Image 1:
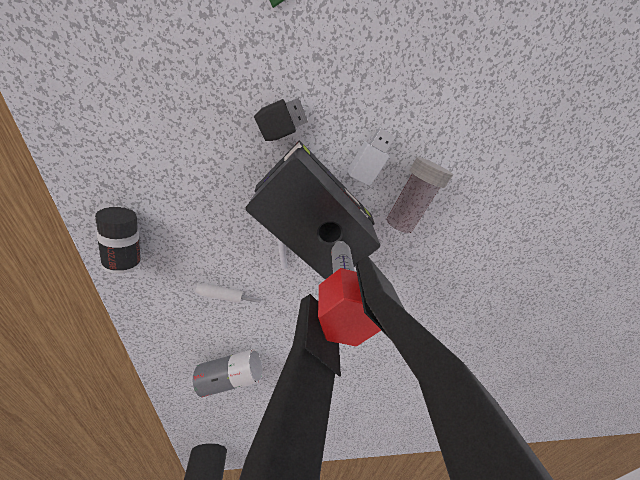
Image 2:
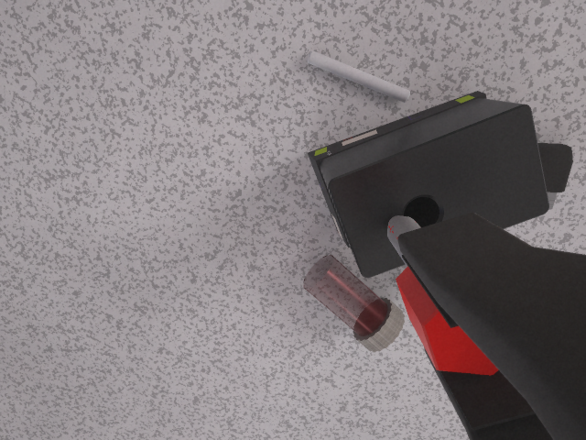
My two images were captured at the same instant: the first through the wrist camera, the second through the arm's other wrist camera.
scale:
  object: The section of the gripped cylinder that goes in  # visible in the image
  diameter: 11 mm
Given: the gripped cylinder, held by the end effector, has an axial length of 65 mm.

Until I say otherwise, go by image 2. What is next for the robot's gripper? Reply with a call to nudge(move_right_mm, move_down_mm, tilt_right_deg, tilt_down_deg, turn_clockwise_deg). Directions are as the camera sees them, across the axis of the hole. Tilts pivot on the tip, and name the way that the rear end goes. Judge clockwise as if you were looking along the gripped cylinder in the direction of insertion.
nudge(9.4, -2.9, 0, 0, 0)
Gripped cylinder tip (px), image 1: (340, 245)
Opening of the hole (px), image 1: (330, 233)
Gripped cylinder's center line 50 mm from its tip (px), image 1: (347, 299)
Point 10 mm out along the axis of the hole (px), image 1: (330, 241)
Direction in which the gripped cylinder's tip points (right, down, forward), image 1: [-0.01, -0.47, 0.88]
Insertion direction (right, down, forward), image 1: [-0.01, -0.48, 0.88]
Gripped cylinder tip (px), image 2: (397, 224)
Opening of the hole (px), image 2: (422, 215)
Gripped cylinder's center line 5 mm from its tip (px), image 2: (401, 229)
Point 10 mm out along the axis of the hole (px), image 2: (432, 224)
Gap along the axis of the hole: 0.0014 m
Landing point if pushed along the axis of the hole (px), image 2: (396, 223)
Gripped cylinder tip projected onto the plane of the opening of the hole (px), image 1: (340, 244)
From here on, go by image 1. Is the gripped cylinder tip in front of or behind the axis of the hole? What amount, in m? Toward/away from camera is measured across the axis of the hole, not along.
Behind, 0.0082 m
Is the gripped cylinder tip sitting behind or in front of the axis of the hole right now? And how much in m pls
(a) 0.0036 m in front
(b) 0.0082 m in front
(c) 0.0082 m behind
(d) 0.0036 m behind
c
